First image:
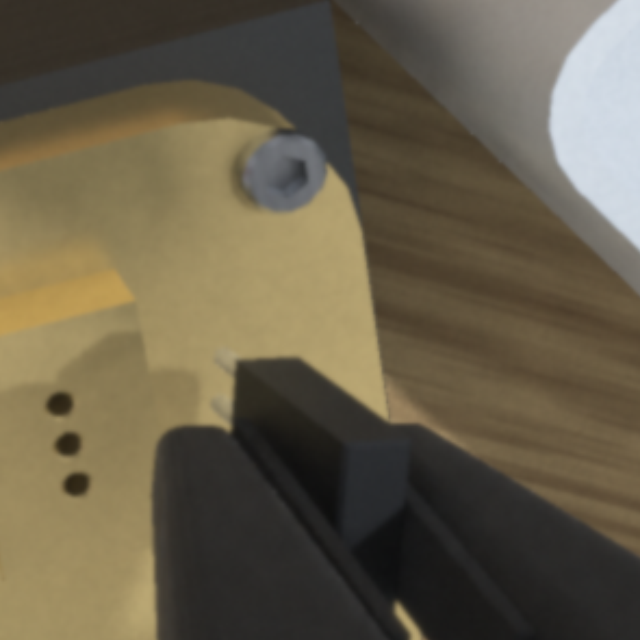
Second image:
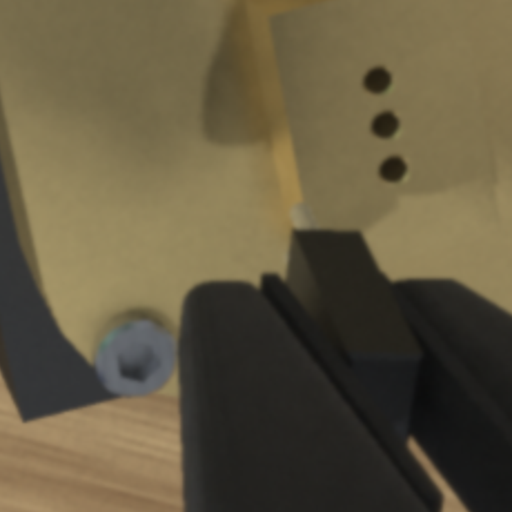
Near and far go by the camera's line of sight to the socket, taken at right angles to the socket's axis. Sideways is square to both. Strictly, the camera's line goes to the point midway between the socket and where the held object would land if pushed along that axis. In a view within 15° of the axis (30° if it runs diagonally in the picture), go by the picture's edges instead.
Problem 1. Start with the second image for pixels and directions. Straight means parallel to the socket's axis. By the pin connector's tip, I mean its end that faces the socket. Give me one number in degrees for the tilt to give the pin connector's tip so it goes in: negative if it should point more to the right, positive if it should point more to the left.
+5°
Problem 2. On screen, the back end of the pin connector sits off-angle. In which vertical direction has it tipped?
Down
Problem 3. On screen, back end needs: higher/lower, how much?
Higher, 6°
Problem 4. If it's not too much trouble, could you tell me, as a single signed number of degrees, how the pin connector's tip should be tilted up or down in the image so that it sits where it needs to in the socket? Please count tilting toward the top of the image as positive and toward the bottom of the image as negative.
-6°
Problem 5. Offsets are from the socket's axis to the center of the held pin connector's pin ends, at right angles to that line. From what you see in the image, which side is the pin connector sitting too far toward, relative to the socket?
The left
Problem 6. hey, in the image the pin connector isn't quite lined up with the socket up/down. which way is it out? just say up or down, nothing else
down
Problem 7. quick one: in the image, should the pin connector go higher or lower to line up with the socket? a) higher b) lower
a
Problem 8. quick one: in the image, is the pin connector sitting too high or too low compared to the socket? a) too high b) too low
b
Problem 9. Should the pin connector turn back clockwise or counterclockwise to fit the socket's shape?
counterclockwise
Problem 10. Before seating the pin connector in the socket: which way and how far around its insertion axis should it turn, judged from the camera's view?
counterclockwise 15°
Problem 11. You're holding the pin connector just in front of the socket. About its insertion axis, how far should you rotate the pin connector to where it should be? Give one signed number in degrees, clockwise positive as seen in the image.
-15°
